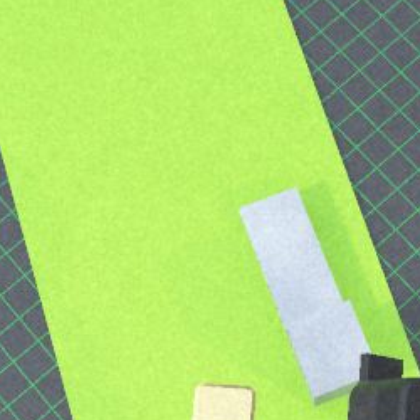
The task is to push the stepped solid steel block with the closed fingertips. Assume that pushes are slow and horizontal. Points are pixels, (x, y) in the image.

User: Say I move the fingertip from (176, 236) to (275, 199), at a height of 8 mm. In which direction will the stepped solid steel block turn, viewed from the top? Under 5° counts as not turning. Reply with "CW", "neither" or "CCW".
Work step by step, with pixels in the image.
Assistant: In the image, it goes mostly right.
The center of mass is at (319, 326).
The push's line passes above the center of mass.
Pushing right, above the center of mass, turns it clockwise.
Answer: CW
